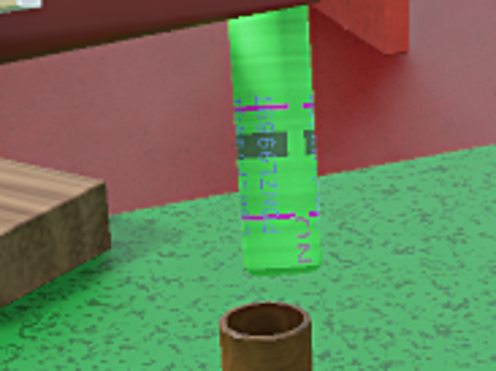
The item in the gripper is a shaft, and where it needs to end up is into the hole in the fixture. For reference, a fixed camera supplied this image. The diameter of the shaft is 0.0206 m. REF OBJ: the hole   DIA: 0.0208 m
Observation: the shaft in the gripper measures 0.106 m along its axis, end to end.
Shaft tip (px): (283, 273)
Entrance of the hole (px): (264, 319)
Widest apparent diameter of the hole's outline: 78 px
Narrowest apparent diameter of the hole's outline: 32 px
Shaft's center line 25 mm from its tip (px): (277, 177)
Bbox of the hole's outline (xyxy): [225, 303, 303, 336]
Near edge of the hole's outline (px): (265, 335)
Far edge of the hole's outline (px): (264, 303)
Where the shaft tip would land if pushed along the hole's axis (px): (286, 318)

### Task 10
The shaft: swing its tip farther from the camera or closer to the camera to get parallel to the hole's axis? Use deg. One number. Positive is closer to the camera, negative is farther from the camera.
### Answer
-20.4
